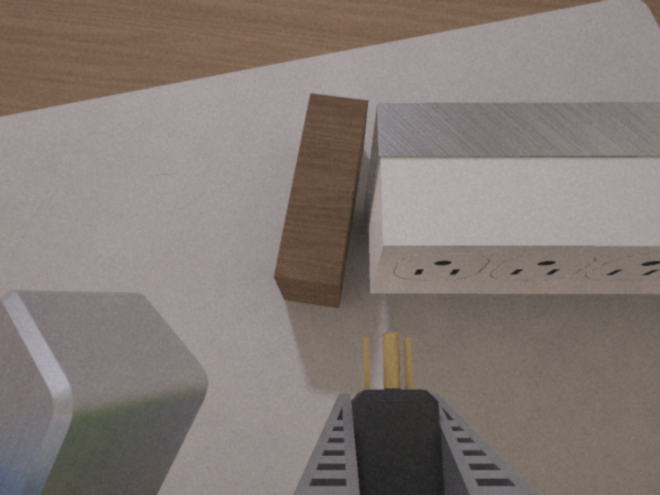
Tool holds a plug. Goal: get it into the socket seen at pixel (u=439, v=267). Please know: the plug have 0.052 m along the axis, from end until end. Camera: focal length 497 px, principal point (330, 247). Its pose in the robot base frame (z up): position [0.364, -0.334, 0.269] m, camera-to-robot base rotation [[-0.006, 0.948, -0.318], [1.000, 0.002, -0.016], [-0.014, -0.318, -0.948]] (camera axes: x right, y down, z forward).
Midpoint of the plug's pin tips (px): (387, 335)
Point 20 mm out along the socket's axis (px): (443, 325)
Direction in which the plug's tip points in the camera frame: [0.00, -0.95, 0.31]
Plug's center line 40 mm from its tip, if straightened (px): (392, 483)
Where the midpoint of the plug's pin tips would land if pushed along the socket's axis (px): (385, 252)

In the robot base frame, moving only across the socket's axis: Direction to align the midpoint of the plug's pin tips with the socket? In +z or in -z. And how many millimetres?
-z, 17.3 mm

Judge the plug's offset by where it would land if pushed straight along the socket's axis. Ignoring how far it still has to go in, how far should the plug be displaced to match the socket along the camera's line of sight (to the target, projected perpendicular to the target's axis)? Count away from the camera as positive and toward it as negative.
+20.3 mm

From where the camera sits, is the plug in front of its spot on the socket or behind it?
in front

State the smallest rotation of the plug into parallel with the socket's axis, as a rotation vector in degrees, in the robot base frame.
[0, -1, 0]

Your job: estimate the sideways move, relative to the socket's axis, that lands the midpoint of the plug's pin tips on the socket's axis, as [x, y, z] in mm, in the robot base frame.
[0.0, 20.4, -17.3]
